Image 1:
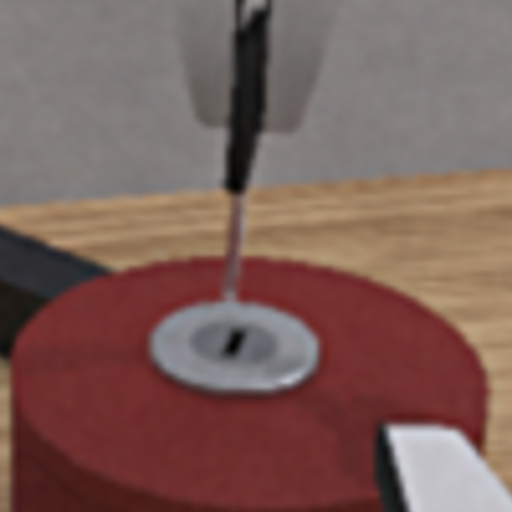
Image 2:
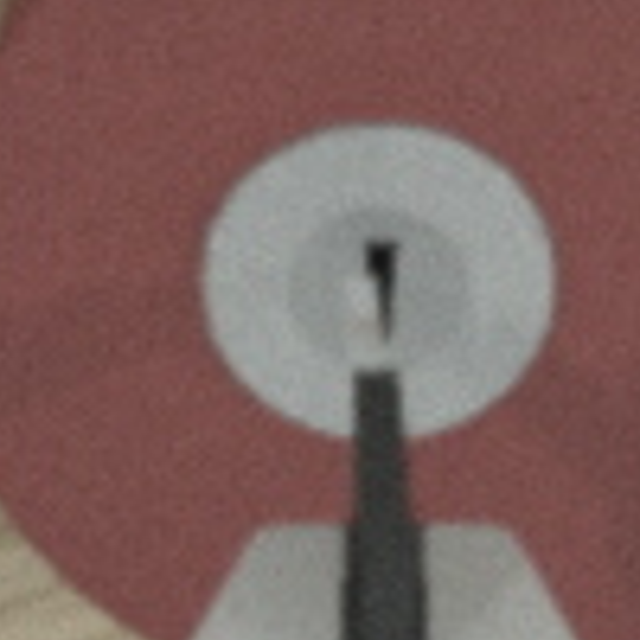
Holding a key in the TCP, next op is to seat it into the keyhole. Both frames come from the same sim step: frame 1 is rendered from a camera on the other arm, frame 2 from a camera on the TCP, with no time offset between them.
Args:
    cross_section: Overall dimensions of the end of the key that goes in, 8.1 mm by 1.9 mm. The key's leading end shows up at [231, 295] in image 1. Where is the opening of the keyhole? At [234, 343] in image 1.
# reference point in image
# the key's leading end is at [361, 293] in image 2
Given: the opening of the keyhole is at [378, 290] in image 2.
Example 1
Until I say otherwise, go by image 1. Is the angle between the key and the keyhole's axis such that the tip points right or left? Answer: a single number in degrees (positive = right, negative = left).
-1.9
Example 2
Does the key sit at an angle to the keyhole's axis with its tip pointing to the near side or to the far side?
Far side
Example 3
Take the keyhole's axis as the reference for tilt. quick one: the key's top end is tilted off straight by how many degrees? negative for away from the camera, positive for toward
+5.2°
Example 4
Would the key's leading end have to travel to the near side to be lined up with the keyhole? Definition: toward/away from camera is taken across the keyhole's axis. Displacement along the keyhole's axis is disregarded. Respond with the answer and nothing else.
Yes
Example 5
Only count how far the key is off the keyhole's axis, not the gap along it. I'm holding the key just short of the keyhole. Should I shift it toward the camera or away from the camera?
I should shift it toward the camera.
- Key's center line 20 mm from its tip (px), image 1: [240, 188]
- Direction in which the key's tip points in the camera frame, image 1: [-0.03, 0.84, 0.54]
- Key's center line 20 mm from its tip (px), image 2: [371, 453]
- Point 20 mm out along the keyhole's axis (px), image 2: [378, 422]
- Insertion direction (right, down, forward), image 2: [0.00, -0.44, 0.90]
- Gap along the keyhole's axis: 6.8 mm
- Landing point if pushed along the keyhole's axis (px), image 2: [362, 252]
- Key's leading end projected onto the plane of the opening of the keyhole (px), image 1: [229, 332]
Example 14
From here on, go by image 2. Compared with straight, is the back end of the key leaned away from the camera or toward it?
Away from the camera
